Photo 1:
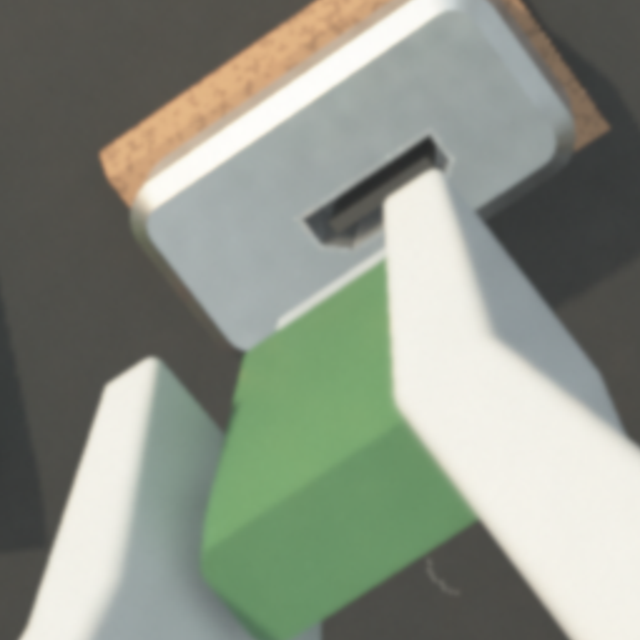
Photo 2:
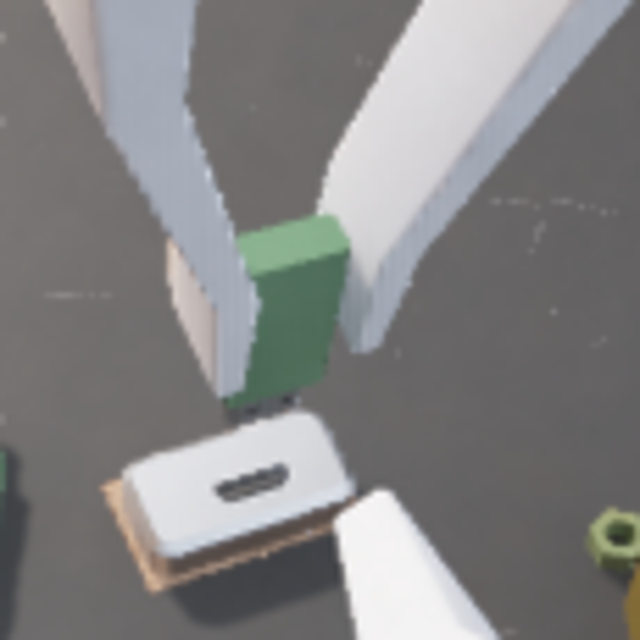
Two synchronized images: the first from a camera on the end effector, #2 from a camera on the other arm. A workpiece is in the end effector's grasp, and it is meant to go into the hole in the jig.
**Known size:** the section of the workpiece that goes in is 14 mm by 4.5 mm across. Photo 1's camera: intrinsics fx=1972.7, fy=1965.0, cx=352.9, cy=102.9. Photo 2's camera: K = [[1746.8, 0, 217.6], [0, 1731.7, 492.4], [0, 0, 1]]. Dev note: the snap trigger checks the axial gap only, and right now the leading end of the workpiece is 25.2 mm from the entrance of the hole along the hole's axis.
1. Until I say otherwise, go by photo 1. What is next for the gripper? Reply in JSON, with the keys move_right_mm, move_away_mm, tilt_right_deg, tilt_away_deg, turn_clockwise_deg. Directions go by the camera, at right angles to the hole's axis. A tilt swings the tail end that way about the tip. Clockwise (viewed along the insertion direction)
{"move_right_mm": -0.2, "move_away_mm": 0.0, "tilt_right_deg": -2, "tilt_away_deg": 2, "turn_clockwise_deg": 0}
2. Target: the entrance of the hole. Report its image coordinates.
(381, 198)
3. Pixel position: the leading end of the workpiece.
(366, 292)
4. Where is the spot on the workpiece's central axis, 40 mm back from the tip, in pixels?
(350, 503)
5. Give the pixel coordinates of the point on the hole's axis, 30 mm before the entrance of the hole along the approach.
(360, 313)
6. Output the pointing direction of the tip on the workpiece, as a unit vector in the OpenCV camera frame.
[0.03, -0.23, 0.97]
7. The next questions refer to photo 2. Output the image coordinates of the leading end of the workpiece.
(261, 409)
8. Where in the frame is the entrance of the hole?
(253, 484)
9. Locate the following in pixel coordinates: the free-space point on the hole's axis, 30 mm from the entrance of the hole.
(262, 392)
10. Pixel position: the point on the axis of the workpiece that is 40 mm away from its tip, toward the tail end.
(287, 259)
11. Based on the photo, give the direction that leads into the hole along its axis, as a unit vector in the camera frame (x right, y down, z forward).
[-0.03, 0.51, 0.86]
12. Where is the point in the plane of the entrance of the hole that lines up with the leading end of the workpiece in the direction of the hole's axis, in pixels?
(253, 484)
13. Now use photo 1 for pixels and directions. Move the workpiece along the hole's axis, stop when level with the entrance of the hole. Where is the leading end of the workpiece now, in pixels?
(383, 198)
